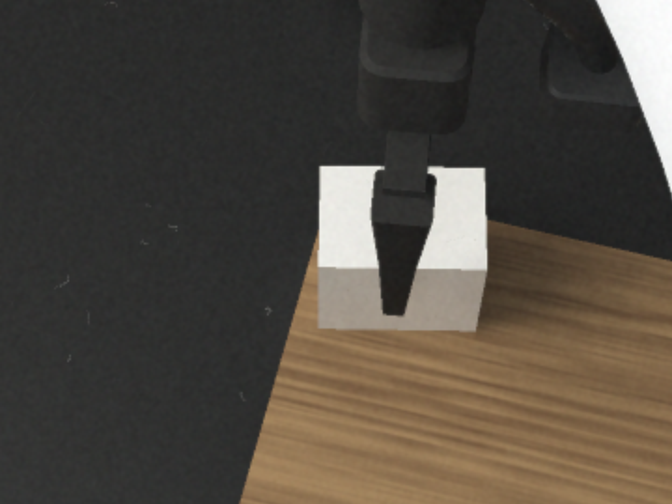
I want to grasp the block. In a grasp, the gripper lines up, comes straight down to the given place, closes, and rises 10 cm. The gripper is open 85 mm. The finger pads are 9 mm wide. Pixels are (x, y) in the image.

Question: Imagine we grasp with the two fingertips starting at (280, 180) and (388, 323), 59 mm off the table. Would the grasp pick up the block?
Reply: No.
